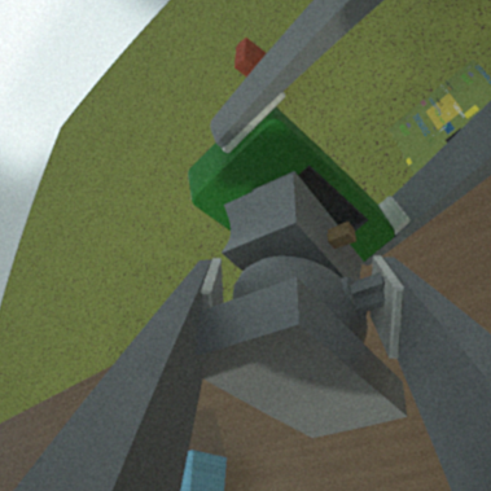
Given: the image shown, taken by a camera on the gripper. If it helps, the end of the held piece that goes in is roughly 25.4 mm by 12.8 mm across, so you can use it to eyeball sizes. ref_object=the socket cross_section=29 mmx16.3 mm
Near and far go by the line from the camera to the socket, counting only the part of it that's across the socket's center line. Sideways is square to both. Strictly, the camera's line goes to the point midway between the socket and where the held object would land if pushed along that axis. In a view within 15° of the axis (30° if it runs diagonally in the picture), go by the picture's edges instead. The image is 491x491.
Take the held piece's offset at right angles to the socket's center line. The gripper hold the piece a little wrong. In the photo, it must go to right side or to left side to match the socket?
Right side
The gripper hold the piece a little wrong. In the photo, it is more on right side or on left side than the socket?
Left side
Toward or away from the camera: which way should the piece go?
Away from the camera
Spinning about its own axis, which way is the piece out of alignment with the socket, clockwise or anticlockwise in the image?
It's out clockwise.
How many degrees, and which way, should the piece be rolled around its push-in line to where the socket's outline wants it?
10° counterclockwise.
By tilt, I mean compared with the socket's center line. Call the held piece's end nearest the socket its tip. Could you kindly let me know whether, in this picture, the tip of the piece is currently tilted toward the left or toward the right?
The tip is tilted toward the right.
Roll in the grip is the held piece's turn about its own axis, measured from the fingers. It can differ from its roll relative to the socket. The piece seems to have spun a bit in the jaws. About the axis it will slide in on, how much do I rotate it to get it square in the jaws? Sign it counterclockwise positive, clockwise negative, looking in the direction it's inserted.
-31°
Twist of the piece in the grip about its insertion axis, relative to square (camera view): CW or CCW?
CCW
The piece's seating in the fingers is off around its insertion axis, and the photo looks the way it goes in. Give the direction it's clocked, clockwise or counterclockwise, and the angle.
counterclockwise, 31°
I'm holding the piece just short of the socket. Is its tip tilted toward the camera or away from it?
Toward the camera.
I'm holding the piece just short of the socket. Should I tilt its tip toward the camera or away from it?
Away from the camera.
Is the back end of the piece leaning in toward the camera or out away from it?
away
